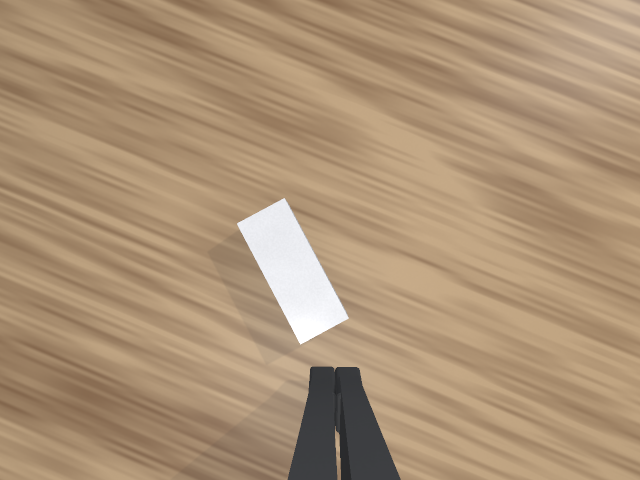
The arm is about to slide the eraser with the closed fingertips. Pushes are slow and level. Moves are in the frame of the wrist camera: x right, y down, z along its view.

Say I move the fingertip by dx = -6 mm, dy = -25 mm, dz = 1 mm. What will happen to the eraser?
It slides along with almost no turn.

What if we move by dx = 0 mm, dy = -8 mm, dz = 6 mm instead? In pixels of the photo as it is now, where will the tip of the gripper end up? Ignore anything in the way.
(333, 357)

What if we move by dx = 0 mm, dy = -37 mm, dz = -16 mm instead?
(336, 297)

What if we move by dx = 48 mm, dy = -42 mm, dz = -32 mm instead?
(505, 290)
